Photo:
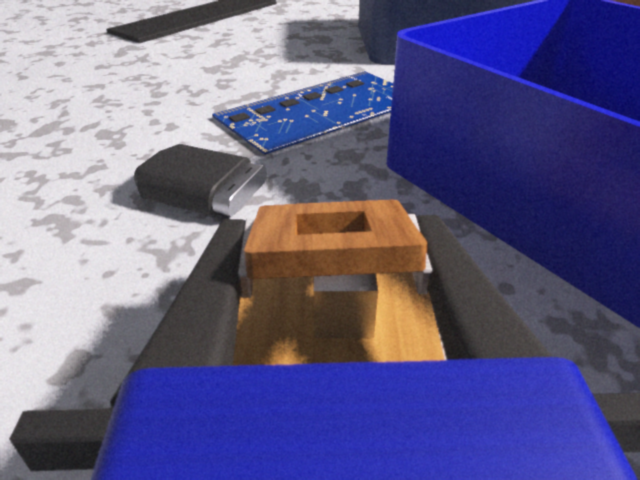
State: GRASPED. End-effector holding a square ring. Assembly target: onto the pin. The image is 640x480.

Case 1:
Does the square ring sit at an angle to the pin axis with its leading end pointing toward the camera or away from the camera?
Toward
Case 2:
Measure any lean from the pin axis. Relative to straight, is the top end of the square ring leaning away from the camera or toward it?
It leans 19 degrees away from the camera.
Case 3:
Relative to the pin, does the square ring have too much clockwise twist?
No.
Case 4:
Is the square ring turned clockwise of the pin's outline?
No.
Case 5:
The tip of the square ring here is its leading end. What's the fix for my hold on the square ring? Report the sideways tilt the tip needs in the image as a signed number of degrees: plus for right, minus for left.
-3°
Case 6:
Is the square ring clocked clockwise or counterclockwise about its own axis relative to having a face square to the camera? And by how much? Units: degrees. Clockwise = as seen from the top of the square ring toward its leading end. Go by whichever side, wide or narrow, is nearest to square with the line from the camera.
2° counterclockwise
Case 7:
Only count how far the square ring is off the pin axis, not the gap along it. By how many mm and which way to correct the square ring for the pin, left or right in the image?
3.2 mm right
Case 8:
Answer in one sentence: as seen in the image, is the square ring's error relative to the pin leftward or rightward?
Its error is leftward.
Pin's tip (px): (344, 269)
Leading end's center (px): (332, 245)
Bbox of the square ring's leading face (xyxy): [245, 220, 427, 280]
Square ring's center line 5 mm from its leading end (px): (331, 226)
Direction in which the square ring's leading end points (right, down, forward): [0.04, 0.95, 0.32]
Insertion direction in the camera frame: [0.00, 0.79, 0.61]
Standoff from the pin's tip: 7.6 mm
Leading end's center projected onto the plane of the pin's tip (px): (332, 269)
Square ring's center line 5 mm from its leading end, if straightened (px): (332, 229)
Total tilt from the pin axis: 19°
